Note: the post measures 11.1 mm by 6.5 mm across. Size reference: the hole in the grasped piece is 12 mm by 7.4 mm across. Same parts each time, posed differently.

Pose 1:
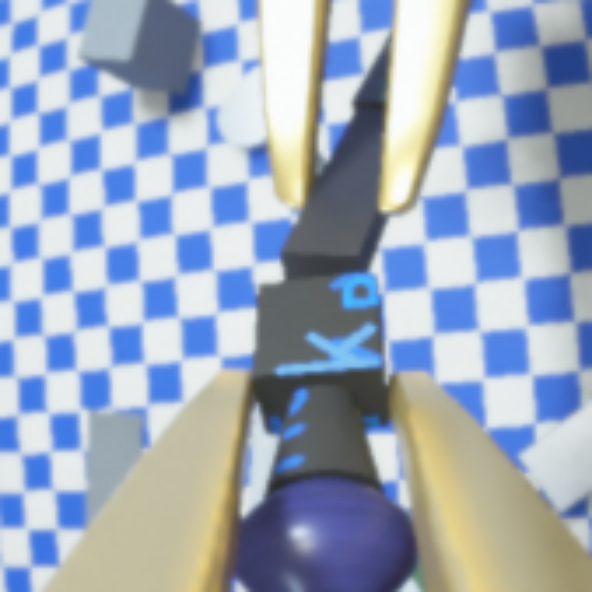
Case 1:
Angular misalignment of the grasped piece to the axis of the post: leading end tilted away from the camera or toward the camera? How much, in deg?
0 degrees
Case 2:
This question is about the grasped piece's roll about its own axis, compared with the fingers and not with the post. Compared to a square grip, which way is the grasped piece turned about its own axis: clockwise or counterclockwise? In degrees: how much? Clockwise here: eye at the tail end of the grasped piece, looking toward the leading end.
counterclockwise, 8 degrees
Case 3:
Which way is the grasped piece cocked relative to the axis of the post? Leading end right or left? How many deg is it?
left, 16 degrees
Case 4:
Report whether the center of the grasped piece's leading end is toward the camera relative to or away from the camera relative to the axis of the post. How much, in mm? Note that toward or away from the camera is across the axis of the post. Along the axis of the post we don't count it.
away, 0.5 mm
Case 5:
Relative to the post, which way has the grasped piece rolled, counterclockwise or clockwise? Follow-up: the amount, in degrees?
0 degrees
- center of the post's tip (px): (320, 273)

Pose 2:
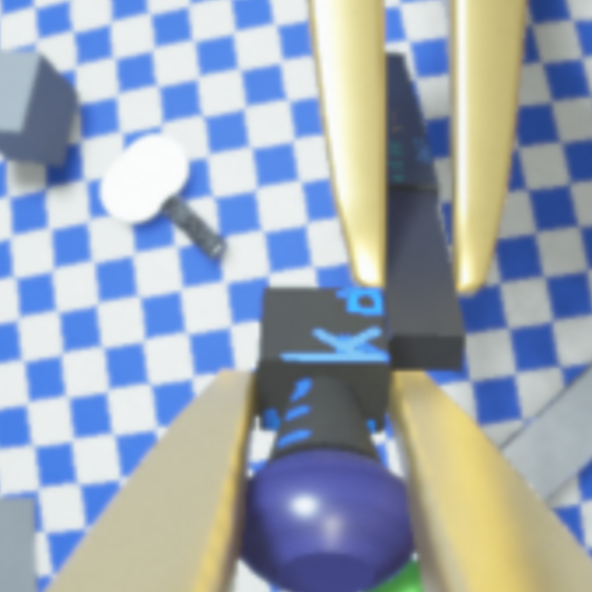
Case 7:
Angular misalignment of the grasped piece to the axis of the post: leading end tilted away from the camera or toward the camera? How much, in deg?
0 degrees
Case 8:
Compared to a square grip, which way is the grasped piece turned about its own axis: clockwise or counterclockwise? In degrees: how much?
0 degrees
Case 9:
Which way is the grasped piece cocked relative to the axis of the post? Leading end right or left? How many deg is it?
left, 1 degree
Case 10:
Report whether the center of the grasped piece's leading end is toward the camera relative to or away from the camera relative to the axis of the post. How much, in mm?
toward, 10.1 mm
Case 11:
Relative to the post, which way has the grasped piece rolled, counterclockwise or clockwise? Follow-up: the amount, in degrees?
0 degrees
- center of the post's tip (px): (426, 353)

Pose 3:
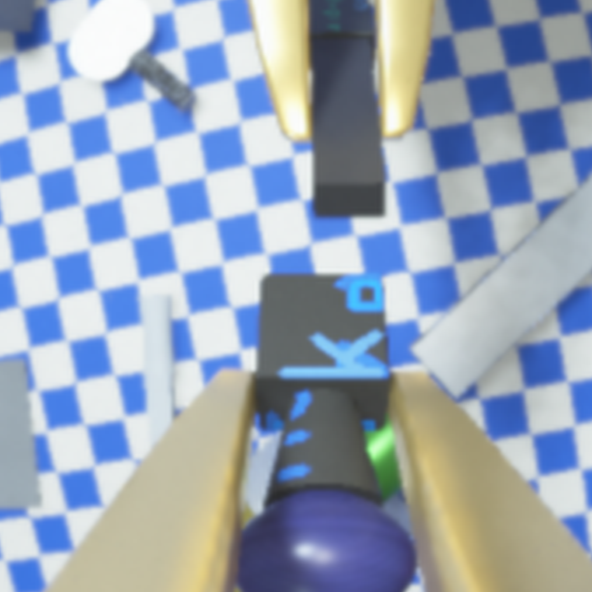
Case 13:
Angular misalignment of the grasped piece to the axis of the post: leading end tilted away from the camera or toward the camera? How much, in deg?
toward, 6 degrees
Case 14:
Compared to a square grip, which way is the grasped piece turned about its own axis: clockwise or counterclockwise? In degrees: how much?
counterclockwise, 1 degree
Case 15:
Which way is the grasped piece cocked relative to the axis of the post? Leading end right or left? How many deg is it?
0 degrees
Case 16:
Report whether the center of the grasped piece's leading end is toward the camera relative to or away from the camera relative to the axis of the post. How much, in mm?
away, 1.3 mm
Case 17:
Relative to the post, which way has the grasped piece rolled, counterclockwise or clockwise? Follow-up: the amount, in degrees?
clockwise, 1 degree
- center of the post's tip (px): (349, 201)

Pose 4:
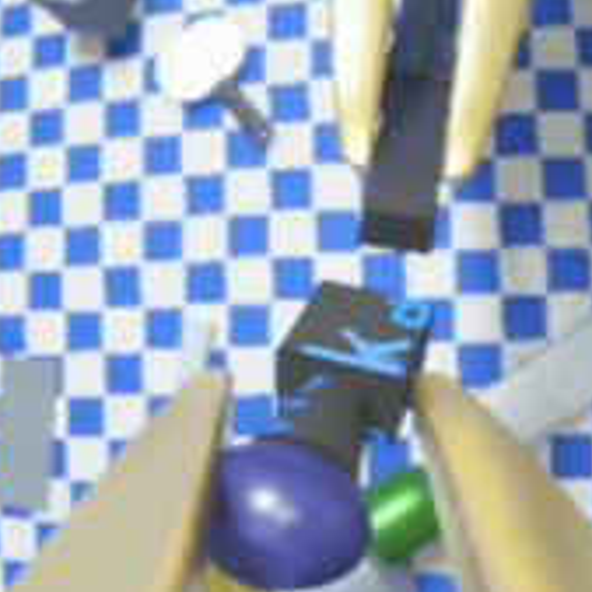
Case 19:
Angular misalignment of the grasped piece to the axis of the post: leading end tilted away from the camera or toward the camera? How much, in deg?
away, 4 degrees
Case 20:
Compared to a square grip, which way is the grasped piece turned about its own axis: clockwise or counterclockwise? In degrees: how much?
clockwise, 2 degrees
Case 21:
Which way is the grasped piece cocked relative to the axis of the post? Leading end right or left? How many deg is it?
right, 10 degrees
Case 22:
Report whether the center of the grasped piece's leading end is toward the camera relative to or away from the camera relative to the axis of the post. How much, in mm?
away, 5.0 mm
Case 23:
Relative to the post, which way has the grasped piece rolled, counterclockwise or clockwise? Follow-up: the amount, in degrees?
counterclockwise, 1 degree
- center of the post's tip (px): (396, 233)

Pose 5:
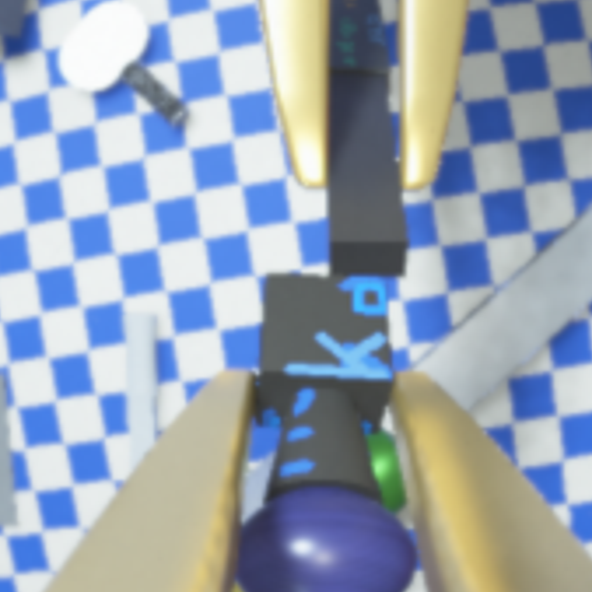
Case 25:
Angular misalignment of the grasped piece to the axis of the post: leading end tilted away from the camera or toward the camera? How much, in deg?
toward, 4 degrees
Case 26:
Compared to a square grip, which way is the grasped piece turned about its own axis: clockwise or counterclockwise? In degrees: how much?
clockwise, 5 degrees
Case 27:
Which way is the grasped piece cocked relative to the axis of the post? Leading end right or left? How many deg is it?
0 degrees
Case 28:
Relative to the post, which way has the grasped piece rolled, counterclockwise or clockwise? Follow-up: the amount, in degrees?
clockwise, 5 degrees
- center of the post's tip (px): (368, 259)
